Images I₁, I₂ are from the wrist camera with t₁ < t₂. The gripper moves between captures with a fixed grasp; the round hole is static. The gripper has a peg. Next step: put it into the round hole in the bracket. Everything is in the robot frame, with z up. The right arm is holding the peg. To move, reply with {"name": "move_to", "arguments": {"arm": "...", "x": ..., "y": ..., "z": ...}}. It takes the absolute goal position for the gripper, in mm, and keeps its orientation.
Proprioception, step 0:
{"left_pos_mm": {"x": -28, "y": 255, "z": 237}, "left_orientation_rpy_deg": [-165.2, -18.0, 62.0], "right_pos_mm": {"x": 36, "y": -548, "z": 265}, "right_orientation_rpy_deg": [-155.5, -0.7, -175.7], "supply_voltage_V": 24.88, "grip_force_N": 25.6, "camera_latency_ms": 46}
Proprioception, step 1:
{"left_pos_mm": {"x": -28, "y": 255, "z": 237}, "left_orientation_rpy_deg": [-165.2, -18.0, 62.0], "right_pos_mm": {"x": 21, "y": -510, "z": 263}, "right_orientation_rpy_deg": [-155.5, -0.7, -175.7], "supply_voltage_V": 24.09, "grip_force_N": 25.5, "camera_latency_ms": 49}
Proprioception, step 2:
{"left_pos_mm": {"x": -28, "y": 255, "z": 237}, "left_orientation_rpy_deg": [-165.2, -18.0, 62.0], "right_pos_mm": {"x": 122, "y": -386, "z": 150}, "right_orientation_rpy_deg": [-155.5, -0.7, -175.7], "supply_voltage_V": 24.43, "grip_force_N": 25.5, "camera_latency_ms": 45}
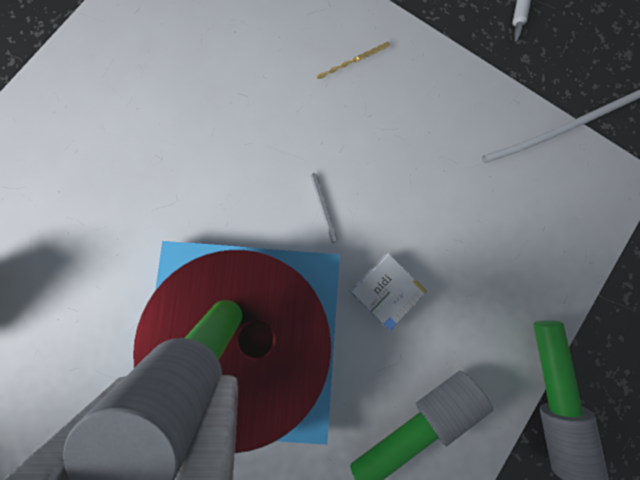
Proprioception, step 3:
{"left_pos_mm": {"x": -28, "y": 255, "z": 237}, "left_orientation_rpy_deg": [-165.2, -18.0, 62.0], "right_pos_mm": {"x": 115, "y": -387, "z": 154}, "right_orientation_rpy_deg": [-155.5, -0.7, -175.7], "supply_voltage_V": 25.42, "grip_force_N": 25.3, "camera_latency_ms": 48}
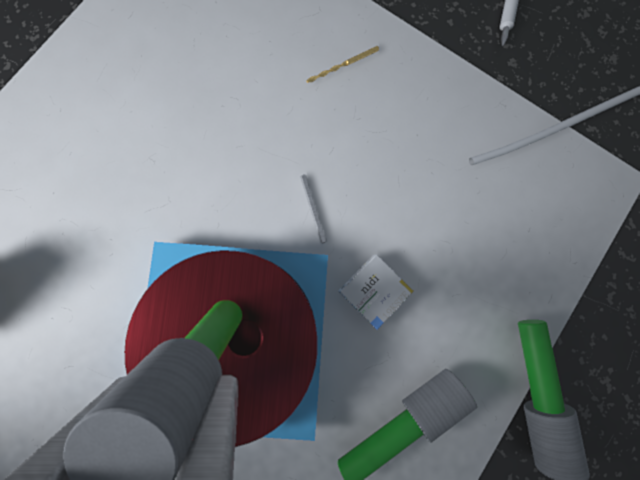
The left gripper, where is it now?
{"x": -28, "y": 255, "z": 237}
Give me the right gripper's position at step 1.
{"x": 21, "y": -510, "z": 263}
